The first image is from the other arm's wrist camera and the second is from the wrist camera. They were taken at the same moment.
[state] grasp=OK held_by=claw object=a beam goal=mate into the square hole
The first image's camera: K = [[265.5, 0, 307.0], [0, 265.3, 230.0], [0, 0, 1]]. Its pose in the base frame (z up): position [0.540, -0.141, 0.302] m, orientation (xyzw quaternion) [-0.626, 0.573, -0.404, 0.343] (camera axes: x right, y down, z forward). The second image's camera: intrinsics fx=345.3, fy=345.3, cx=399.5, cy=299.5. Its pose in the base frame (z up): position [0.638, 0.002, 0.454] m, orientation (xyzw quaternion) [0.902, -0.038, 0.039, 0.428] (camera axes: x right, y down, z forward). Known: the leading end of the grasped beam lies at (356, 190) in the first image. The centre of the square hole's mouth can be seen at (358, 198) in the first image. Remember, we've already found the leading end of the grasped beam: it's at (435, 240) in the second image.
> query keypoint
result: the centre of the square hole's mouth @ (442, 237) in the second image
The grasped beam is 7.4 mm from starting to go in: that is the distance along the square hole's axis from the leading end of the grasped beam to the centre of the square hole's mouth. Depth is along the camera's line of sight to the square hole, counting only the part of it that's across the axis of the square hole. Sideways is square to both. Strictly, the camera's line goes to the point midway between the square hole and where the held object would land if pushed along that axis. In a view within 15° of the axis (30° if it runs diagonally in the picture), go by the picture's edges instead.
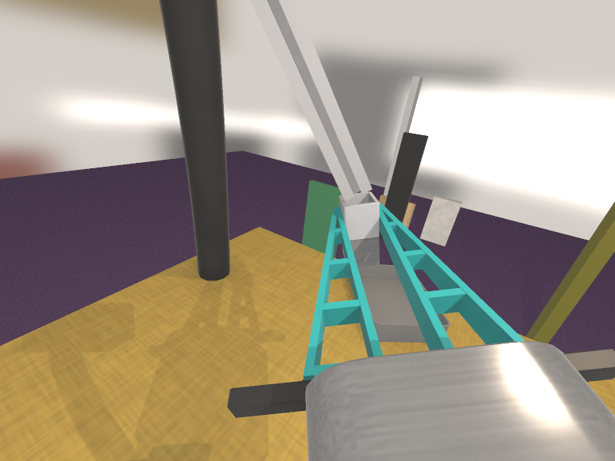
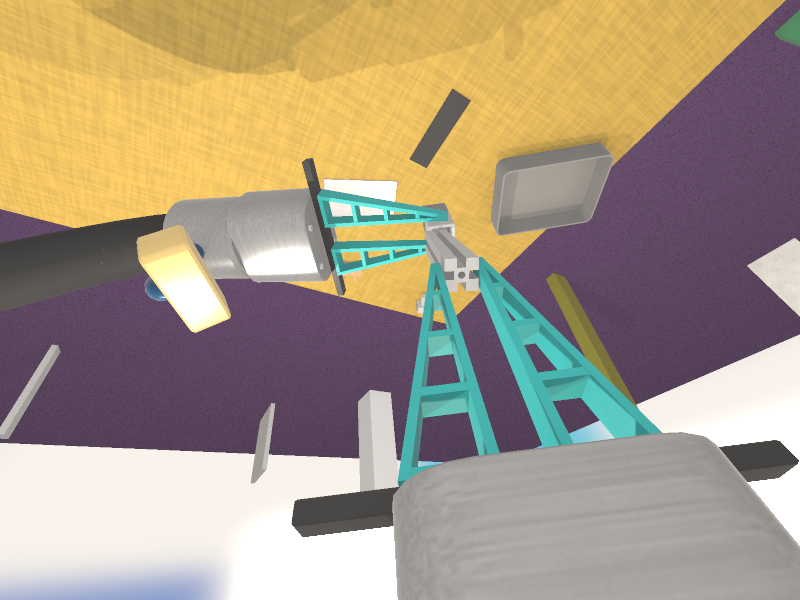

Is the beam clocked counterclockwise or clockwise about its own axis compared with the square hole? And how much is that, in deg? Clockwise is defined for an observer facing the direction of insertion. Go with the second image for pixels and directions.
Clockwise, 4°

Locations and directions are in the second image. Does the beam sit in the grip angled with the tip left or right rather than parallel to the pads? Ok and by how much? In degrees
Right, 1°

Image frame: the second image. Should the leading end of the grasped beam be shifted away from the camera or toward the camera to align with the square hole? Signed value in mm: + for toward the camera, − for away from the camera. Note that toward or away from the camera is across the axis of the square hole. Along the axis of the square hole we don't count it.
-3.4

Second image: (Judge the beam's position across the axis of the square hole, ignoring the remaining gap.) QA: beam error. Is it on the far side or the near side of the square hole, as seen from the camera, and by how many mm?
Near side, 3.4 mm

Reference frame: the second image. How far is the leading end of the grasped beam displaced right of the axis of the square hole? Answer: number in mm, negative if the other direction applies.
-5.5

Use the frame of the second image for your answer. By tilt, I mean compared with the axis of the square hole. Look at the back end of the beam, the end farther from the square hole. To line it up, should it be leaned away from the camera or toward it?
Away

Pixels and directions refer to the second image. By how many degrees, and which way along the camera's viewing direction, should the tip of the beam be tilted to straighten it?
20° toward the camera
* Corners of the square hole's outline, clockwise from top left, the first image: (342, 195), (368, 192), (375, 201), (346, 205)
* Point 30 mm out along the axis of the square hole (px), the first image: (356, 144)
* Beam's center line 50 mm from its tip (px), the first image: (316, 97)
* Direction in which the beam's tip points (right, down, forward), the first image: [0.45, 0.78, 0.44]
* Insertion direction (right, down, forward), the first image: [0.12, 0.88, 0.45]
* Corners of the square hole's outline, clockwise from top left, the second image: (431, 229), (452, 226), (452, 244), (432, 247)
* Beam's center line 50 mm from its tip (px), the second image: (444, 252)
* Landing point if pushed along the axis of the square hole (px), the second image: (433, 236)
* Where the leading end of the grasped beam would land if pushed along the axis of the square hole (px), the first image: (357, 202)

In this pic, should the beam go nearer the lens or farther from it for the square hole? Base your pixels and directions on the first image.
Farther

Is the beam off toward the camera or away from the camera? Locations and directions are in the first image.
toward the camera

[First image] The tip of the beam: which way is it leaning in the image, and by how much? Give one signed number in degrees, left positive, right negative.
-19°

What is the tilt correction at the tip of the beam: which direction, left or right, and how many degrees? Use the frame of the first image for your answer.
Left, 19°
